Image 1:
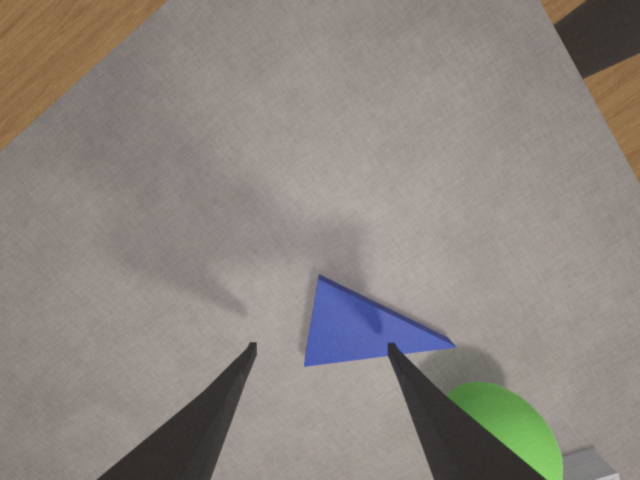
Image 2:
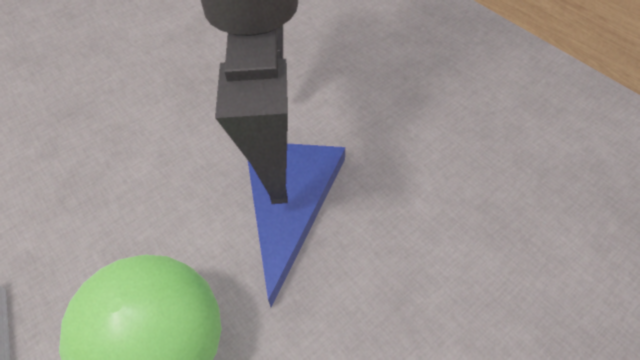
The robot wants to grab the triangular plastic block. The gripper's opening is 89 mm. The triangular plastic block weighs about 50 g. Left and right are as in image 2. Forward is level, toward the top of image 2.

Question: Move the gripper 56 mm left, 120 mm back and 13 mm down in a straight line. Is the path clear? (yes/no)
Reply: no
